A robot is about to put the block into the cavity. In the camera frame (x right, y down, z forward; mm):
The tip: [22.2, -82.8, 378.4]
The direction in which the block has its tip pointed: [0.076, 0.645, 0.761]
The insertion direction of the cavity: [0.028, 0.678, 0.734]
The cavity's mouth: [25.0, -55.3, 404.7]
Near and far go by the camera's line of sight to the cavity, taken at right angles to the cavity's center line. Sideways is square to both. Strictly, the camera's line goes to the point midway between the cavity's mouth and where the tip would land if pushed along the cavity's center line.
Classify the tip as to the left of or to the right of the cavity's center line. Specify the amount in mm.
1.9 mm left

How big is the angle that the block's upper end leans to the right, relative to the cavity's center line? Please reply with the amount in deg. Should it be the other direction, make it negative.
-3

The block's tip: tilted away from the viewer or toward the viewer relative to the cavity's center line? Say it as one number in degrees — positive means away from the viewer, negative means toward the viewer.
3

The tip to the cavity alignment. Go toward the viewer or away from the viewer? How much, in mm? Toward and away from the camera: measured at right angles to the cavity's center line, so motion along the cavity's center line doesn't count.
2.2 mm toward
